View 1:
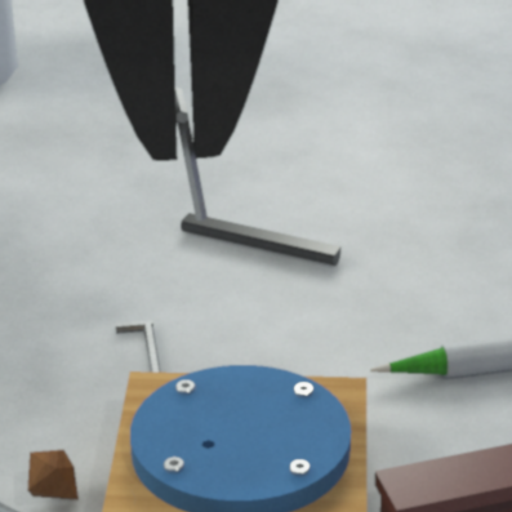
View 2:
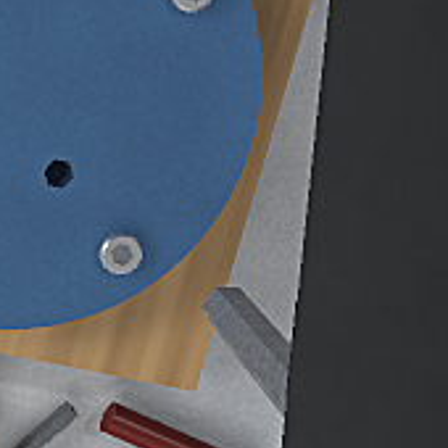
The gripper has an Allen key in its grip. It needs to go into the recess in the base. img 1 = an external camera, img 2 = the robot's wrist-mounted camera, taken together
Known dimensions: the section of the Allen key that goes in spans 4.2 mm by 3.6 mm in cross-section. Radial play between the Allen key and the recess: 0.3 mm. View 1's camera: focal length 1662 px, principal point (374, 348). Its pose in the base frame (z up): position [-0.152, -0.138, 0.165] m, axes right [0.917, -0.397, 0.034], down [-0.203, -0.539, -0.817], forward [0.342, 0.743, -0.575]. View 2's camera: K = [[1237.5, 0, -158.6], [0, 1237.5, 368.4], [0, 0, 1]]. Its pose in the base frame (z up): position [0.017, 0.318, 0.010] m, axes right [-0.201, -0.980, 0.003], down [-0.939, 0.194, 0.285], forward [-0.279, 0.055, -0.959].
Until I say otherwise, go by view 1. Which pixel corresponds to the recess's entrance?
(208, 444)

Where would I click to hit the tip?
(201, 217)

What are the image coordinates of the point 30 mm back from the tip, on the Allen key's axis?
(185, 134)

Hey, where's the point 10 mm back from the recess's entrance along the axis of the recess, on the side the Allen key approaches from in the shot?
(207, 421)

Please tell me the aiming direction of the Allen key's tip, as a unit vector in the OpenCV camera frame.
[0.10, 0.78, 0.61]

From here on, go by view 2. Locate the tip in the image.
(223, 304)

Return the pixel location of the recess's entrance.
(58, 174)

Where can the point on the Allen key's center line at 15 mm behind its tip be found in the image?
(281, 372)

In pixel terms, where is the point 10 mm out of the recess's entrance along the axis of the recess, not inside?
(69, 182)

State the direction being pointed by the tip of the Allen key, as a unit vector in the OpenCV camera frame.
[-0.03, -0.41, 0.91]

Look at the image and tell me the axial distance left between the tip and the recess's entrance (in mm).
89.5 mm

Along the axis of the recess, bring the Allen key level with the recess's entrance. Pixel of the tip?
(57, 173)

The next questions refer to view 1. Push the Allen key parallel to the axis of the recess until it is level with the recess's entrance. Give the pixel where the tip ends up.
(208, 444)

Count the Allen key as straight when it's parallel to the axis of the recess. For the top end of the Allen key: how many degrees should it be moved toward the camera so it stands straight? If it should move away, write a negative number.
-2.2°

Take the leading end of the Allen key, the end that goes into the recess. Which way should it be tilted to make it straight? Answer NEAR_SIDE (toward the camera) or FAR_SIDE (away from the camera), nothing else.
NEAR_SIDE

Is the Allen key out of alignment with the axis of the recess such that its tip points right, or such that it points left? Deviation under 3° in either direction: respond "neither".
right

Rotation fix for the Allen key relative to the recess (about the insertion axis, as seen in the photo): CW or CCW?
CW

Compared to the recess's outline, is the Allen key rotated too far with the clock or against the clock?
against

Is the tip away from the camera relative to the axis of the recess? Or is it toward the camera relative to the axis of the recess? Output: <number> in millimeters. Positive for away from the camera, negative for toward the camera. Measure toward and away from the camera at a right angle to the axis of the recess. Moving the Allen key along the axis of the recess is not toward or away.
+0.2
